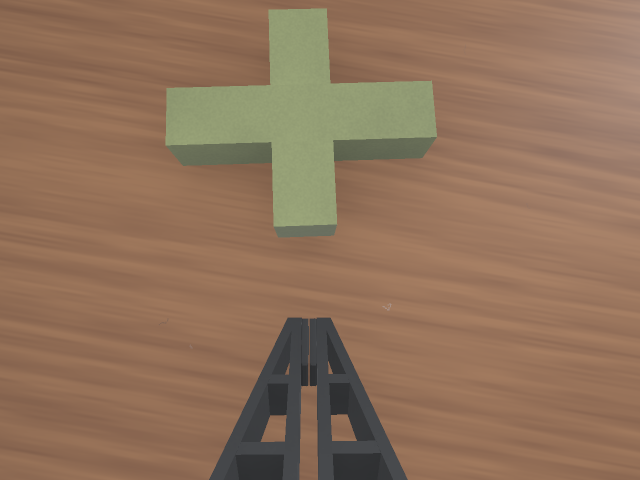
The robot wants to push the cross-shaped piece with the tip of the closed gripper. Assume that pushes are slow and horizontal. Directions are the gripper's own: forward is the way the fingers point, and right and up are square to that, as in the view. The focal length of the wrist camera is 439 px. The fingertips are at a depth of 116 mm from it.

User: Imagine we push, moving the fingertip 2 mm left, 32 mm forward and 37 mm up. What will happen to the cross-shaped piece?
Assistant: It slides along with almost no turn.
